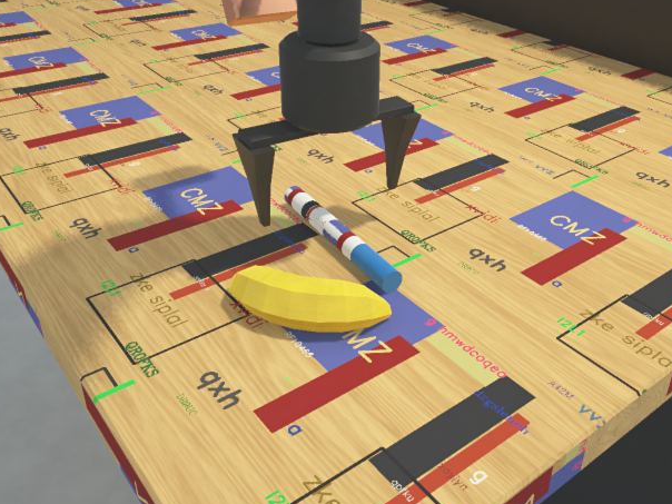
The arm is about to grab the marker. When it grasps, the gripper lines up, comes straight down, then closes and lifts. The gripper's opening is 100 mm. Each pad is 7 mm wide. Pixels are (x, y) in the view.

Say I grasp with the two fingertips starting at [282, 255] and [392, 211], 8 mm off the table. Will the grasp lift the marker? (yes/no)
yes
